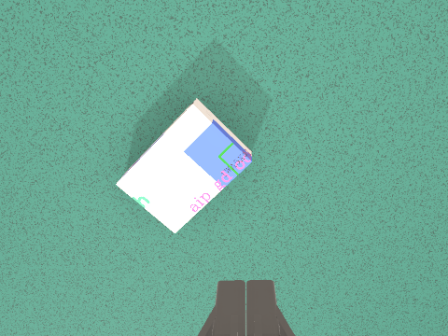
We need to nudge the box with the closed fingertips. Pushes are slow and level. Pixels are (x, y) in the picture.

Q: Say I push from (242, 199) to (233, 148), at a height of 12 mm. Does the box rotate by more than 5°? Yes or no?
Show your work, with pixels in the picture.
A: In the picture, it goes mostly up.
The center of mass is at (185, 167).
The push's line passes right of the center of mass.
Pushing up, right of the center of mass, turns it counterclockwise.
Answer: Yes
